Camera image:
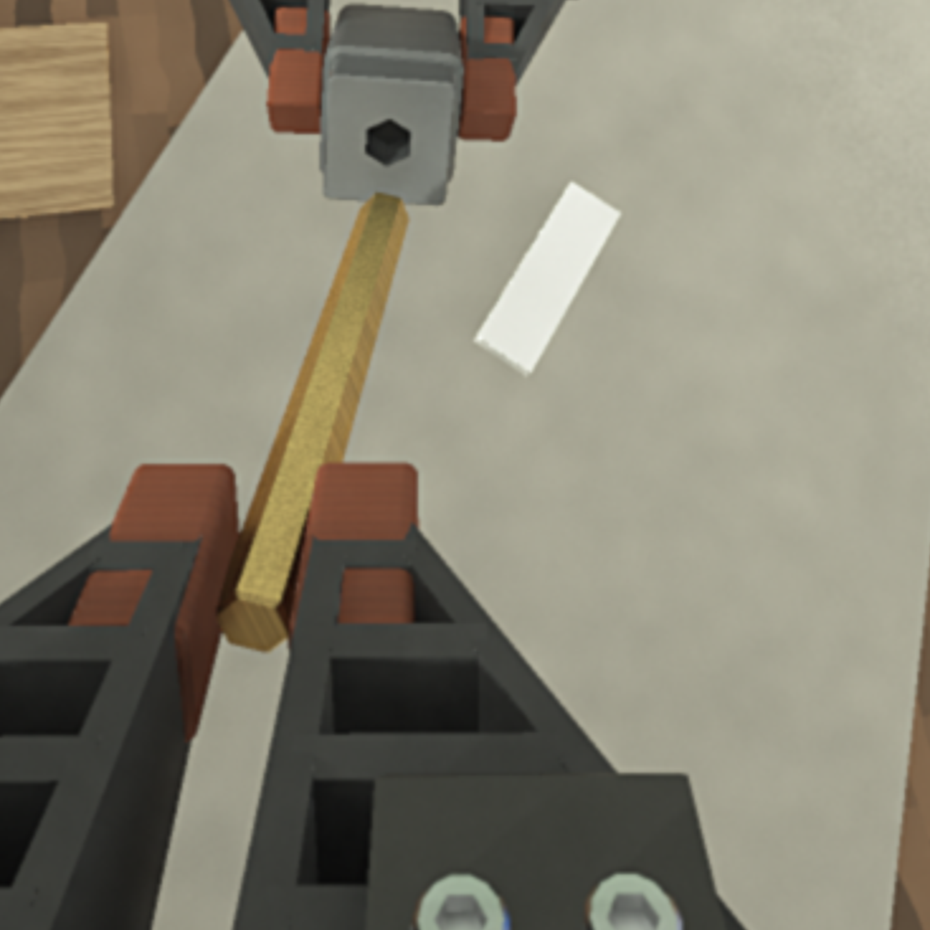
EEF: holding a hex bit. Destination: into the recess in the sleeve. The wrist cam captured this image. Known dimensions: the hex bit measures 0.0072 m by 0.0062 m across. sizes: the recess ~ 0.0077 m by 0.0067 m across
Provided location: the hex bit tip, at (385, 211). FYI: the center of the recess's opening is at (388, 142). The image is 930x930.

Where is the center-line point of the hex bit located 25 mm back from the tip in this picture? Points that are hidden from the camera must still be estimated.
(351, 317)
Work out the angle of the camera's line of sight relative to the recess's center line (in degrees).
21 degrees
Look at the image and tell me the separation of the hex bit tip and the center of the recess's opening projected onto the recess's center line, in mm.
8.0 mm
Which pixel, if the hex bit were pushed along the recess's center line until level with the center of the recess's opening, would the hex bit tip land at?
(387, 188)
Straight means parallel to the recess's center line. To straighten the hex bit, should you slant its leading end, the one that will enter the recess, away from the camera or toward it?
away
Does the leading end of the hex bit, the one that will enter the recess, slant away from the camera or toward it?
toward
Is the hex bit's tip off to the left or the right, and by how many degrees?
The right, 7°
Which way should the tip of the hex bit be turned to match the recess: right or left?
Left
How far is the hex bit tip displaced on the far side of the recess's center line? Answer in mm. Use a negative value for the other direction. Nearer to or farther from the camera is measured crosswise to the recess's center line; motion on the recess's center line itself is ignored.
7.4
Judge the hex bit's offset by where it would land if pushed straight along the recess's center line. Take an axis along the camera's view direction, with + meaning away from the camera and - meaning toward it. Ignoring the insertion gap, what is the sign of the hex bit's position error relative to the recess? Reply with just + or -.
+
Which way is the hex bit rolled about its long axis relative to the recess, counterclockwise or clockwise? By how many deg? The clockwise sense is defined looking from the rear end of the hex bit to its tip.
counterclockwise, 23 degrees
